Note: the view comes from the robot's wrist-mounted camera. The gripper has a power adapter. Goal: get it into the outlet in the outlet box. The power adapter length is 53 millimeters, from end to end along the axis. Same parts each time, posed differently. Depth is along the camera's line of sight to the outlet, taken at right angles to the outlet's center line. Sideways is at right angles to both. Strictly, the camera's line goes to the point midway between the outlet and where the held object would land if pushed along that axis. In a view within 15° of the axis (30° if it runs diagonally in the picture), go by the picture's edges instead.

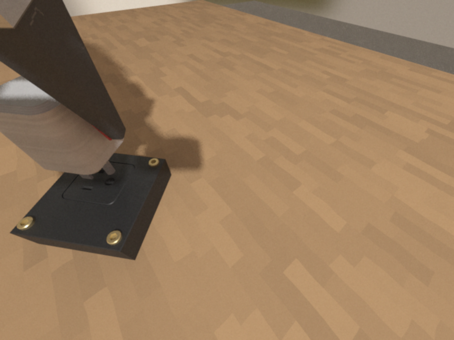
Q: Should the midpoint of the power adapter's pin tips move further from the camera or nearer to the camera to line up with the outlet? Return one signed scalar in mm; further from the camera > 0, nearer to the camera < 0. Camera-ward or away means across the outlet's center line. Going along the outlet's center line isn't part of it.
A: -2.9
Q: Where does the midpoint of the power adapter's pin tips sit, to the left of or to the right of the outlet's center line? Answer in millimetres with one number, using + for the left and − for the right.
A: -4.2
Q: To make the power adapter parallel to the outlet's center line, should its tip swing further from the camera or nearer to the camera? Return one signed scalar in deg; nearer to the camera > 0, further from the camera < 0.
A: -1
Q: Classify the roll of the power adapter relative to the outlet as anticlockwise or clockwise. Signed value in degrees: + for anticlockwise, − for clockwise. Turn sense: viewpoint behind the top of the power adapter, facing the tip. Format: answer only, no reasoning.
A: -1
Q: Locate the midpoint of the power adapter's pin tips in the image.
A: [102, 171]

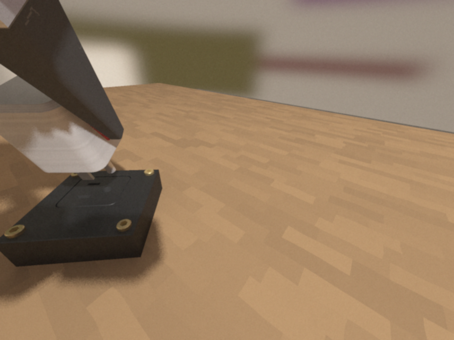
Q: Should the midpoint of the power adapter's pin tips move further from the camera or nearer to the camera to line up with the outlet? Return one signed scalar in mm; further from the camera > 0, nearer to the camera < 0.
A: -0.7
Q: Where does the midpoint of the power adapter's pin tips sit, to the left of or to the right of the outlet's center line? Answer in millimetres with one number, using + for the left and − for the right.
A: -6.1
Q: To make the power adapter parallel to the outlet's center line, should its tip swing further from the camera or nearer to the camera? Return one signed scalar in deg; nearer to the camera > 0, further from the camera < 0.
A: +13
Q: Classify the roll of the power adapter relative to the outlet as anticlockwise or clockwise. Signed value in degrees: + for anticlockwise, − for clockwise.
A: -5
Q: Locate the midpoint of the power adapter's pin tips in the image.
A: [102, 171]

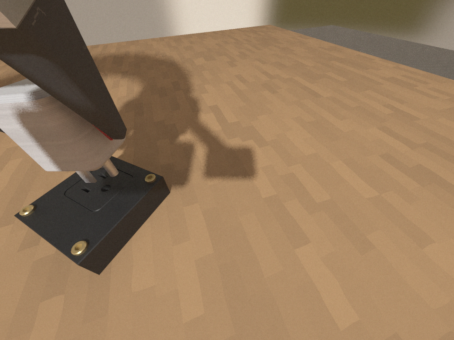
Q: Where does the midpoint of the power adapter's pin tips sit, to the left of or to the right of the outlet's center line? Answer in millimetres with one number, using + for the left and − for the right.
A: -6.3
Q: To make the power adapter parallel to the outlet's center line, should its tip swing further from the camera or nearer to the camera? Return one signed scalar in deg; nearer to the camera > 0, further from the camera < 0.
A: -5
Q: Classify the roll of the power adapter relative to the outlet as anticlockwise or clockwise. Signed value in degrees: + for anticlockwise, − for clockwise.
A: +22
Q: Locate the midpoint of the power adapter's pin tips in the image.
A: [106, 174]

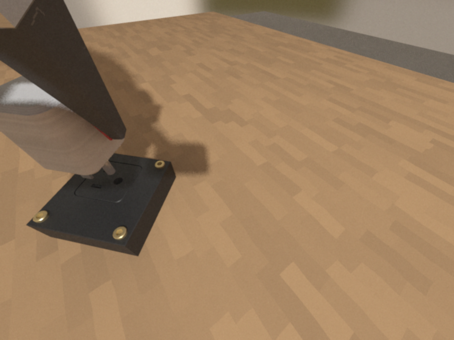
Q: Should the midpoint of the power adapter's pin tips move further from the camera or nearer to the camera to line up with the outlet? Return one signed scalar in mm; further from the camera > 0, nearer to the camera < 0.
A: 0.0
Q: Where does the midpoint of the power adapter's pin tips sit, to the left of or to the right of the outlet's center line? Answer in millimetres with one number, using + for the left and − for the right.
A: 0.0
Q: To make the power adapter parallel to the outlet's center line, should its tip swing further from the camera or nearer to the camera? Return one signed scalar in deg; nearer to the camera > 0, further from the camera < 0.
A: 0
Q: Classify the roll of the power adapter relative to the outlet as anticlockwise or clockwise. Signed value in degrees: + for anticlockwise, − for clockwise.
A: 0
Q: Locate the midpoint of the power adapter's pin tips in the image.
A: [103, 171]
